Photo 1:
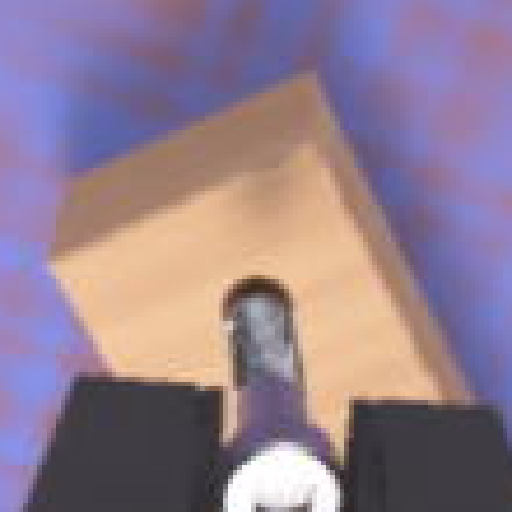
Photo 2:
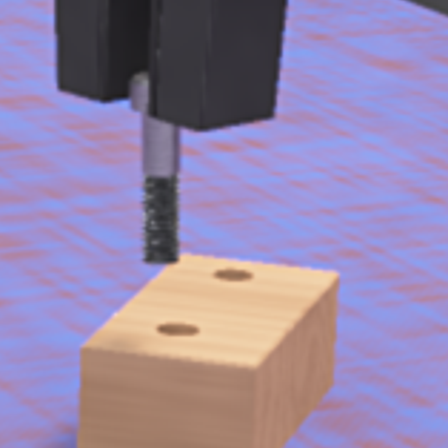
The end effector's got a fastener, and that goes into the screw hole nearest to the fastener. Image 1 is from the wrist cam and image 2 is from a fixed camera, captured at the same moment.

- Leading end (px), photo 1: (261, 325)
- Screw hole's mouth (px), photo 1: (257, 308)
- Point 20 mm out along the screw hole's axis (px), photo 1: (255, 415)
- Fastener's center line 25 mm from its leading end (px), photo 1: (280, 479)
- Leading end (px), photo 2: (161, 262)
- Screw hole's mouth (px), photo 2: (178, 329)
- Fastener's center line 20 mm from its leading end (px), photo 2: (161, 130)
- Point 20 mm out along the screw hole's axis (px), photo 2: (183, 202)
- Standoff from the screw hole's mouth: 11.3 mm
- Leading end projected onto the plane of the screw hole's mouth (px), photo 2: (158, 334)
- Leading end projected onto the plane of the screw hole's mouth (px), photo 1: (262, 269)
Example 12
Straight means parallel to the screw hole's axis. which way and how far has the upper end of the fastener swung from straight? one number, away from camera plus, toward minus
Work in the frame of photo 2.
+3°
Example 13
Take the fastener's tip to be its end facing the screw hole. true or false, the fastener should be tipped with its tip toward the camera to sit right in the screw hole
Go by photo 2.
false
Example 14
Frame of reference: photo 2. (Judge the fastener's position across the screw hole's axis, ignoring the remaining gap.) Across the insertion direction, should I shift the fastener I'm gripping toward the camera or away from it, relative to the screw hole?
I should shift it away from the camera.
